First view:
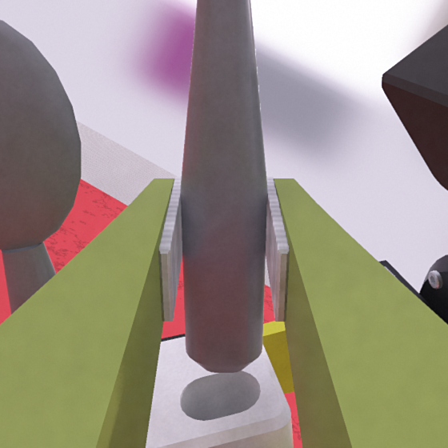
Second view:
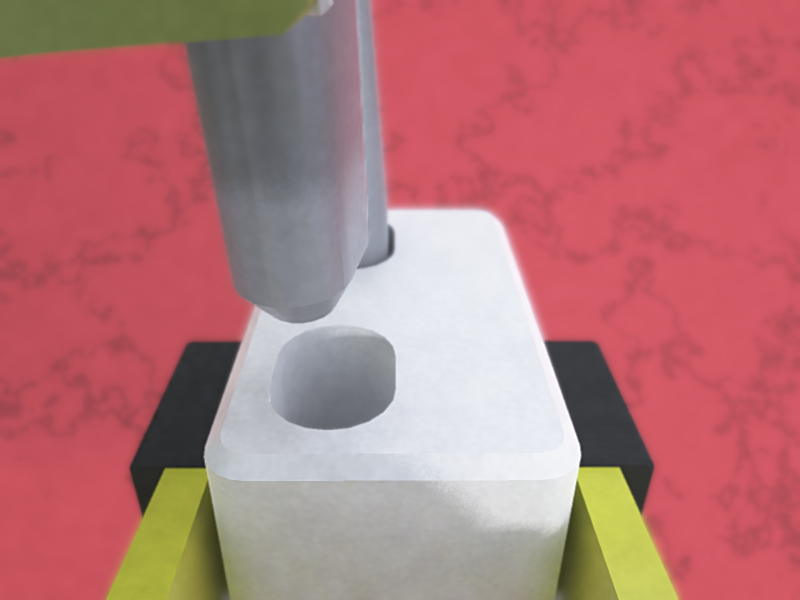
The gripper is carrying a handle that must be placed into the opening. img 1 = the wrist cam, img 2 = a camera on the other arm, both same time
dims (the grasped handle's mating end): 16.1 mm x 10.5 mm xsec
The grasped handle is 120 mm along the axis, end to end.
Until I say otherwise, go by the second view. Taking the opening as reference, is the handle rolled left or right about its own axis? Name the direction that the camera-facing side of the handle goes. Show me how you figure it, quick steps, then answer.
Across its leading end, its midline runs from (275, 289) to (340, 295)
Matched to the opening, that would run from (274, 293) to (342, 291)
So it's rolled about 12° left
Final answer: Left

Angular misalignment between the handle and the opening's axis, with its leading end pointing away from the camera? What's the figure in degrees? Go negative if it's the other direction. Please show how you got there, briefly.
If it were straight, the handle would be seen about 61° from end-on
It's seen about 56° from end-on
Its tail end leans 61 - 56 = 5° closer to the camera, so its leading end points farther from the camera
Final answer: +5

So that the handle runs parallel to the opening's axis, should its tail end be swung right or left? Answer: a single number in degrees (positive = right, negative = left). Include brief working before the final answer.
Leading end at (308, 292)
20 mm back along its center line: (281, 76)
If it were straight, that would be at (292, 69)
The difference has a component of 10.8 px left
At about 13.08 px/mm, that's 10.8 / 13.08 = 0.8 mm
Its tail end leans asin(0.8 / 20) = 2° that way, so its leading end points right
Final answer: +2

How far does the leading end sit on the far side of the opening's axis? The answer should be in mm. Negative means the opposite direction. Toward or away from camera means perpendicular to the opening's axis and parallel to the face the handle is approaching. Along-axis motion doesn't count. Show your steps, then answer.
The second view: leading end at (308, 292), opening at (334, 371)
The first view: leading end at (223, 361), opening at (220, 394)
Let g be the gap along the axis, d the offset away from the second view's camera, and s the offset to the right in the second view
s ≈ -2.1 mm
In the second view it looks 7.5 mm out along the axis: 0.81 g + 0.58 d + 0.01 s = 7.5
In the first view it looks 1.7 mm across the axis (right is positive): -0.98 d - 0.22 s = 1.7
Solving: g = 10.2 mm, d = -1.3 mm
Final answer: -1.3
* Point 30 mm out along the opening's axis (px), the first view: (204, 278)
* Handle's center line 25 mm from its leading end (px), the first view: (223, 259)
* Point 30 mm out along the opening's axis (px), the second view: (318, 68)
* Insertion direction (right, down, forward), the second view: [0.00, 0.87, 0.50]
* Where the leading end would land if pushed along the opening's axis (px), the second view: (314, 380)
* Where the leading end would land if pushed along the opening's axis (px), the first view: (228, 398)

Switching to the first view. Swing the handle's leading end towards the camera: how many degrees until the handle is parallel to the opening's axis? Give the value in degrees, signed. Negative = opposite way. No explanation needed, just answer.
+1
